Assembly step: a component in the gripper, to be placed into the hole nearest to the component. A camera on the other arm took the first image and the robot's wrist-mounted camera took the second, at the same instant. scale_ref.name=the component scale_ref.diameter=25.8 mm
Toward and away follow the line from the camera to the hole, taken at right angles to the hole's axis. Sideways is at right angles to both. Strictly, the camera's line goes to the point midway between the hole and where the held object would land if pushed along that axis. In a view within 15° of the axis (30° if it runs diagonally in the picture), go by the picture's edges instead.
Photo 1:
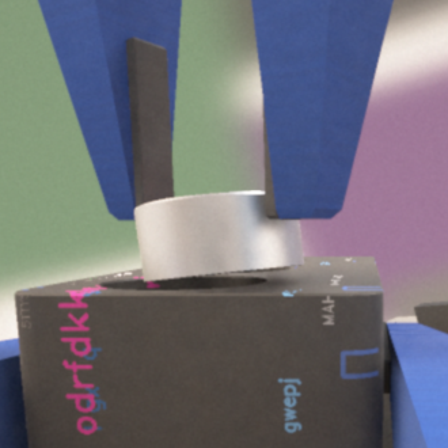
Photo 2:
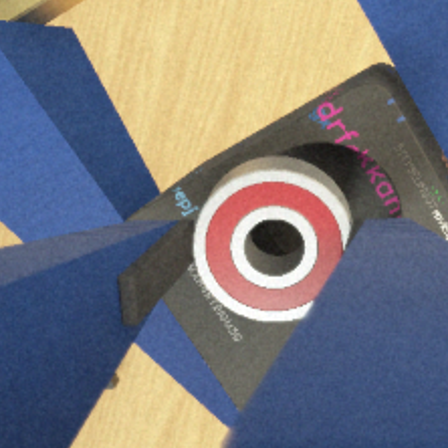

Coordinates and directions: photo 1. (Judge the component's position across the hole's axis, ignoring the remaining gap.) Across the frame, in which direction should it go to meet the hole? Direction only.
left

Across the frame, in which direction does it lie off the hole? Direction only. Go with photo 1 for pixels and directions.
right

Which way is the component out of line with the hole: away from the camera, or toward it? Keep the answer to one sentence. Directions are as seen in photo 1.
It is out of line toward the camera.

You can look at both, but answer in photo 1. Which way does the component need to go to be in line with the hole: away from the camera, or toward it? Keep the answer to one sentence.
It needs to go away from the camera.

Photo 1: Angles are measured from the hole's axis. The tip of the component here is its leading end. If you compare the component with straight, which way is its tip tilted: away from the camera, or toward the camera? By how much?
Toward the camera, 5 degrees

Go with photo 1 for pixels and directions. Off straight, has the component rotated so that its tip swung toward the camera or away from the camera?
Toward the camera

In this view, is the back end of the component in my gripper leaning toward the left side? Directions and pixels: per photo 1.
Yes

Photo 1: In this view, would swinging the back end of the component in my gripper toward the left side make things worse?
Yes

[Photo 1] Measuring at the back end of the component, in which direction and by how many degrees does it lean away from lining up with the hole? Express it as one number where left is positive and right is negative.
+5°
